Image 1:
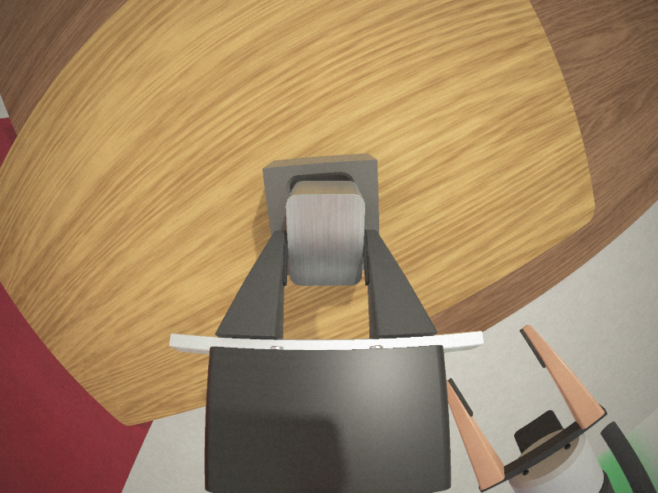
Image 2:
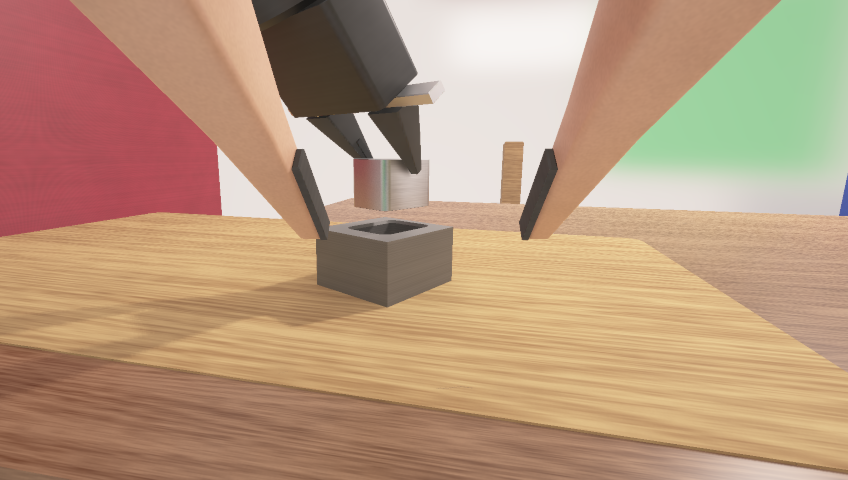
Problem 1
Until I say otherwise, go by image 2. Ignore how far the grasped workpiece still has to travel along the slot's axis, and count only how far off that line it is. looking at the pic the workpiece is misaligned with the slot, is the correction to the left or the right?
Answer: to the left
